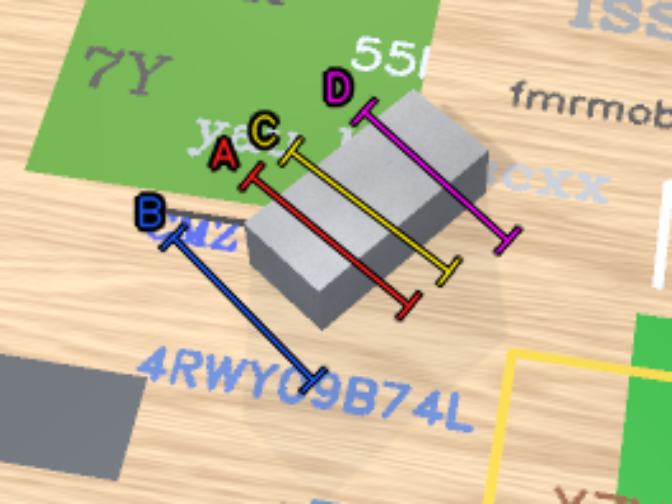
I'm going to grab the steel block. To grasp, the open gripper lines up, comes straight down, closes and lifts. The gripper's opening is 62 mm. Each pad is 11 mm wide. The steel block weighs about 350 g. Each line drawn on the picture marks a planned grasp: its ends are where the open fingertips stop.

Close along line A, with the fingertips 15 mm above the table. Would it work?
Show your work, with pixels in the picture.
Open fingertips: [251, 176] and [408, 305]
Way in: clear.
The fingers overlap it by 7 mm from their tips.
Width at the pads: 30 mm
Once gripped, the pads press on it head-on.
Weight: about 350 g
Center of mass: [368, 207], 18 mm horizontally from the middle of where it's gripped
The pads can hold that.
Answer: Yes
